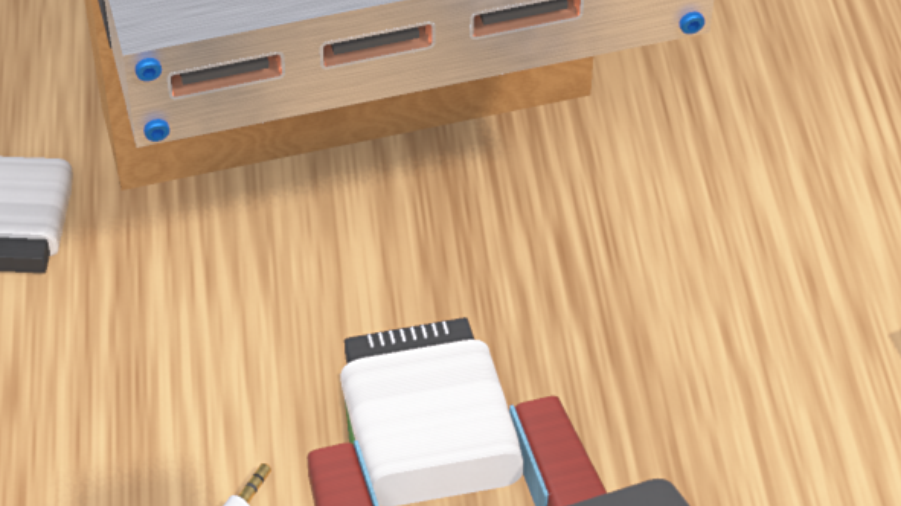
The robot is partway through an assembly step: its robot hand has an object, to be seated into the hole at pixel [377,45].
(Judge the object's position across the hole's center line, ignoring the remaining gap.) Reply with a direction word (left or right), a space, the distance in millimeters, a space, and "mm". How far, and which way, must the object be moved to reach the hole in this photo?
right 16.5 mm
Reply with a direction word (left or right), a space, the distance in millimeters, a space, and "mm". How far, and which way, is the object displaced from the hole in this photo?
left 16.5 mm
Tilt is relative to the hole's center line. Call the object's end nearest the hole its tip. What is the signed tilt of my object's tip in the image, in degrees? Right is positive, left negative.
2°
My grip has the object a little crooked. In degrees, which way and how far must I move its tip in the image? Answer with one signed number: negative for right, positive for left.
2°
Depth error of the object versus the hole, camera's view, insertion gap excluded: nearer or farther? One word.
nearer
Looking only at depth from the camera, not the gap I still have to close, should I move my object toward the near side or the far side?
Toward the far side.
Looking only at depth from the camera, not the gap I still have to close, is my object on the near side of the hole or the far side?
It's on the near side.
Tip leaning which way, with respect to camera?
Away from the camera.
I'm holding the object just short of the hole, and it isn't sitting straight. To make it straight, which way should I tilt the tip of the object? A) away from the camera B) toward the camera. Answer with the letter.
B
